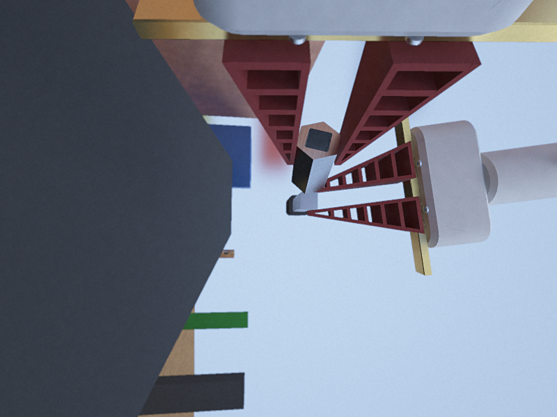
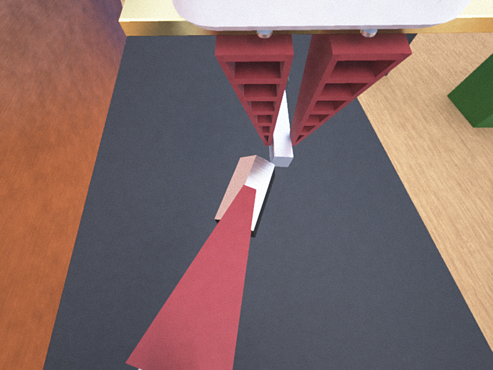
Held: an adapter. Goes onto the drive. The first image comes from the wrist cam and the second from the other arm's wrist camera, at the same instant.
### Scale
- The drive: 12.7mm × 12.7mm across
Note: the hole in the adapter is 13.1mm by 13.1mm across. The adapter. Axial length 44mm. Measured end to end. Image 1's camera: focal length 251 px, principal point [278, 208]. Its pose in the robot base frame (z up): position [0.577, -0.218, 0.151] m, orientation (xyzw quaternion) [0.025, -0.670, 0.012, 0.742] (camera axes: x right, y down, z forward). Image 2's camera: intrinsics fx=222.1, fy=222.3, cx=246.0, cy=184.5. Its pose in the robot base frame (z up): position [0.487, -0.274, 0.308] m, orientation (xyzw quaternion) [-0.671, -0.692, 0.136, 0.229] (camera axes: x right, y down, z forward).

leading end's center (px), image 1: [309, 178]
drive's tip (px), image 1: [309, 200]
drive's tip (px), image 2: [281, 161]
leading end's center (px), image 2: [258, 166]
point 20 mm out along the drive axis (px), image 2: [284, 189]
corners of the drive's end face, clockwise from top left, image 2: [274, 156], [293, 157], [287, 167], [270, 166]
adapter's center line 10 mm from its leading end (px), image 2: [253, 179]
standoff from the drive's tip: 4.3 mm
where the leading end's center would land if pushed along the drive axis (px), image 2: [257, 161]
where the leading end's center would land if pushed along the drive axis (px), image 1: [308, 178]
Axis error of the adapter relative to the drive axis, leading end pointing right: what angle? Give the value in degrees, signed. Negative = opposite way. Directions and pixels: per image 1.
1
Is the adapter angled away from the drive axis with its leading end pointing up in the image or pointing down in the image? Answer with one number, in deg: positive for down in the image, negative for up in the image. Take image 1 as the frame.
20
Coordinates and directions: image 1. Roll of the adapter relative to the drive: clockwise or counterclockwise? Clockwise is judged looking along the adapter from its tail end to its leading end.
clockwise
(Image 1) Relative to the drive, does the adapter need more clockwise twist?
No.
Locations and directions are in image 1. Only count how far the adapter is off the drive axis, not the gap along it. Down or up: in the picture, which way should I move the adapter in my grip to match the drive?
down
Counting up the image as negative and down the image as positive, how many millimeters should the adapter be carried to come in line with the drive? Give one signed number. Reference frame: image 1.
+15.9 mm
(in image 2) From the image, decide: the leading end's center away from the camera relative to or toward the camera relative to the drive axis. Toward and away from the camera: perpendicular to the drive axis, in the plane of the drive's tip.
toward
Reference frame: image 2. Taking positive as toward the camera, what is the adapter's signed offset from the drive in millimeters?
+3.4 mm
